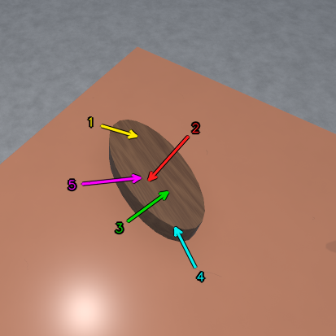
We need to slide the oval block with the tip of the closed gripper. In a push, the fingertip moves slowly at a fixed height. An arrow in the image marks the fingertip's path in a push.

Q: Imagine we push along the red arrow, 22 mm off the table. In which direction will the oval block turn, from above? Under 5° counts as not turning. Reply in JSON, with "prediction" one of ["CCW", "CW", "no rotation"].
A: {"prediction": "no rotation"}
